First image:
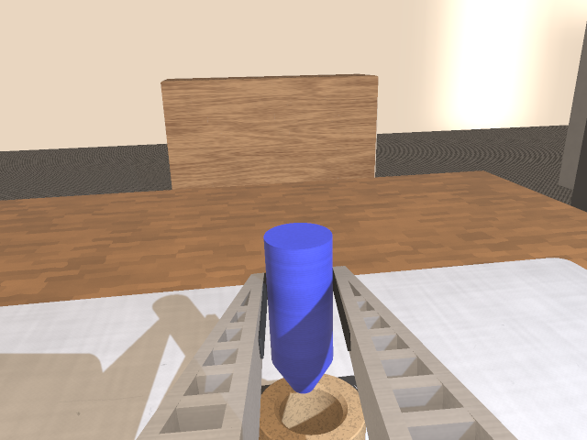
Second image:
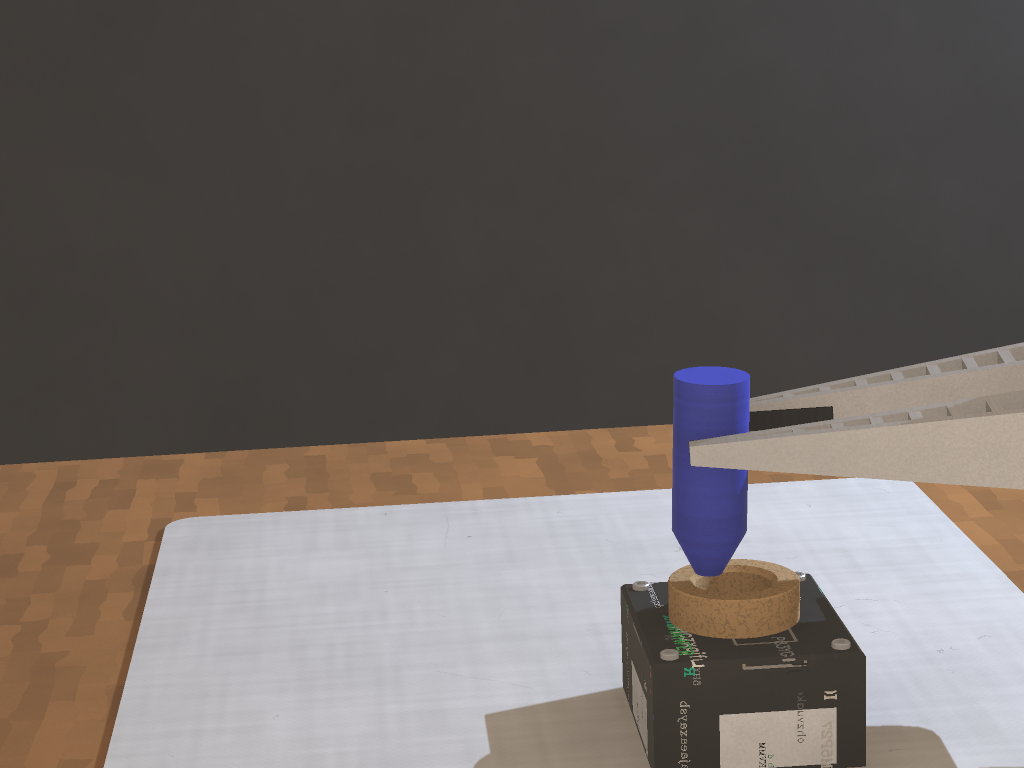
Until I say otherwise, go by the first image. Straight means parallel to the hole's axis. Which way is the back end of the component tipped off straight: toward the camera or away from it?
The back end is tipped toward the camera.

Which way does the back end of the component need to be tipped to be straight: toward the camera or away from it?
The back end needs to be tipped away from the camera.

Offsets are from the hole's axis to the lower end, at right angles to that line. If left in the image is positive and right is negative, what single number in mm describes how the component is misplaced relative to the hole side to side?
+2.5 mm

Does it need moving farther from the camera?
No.

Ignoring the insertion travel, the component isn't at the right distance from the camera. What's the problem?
It's too far from the camera.

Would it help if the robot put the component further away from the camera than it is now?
No
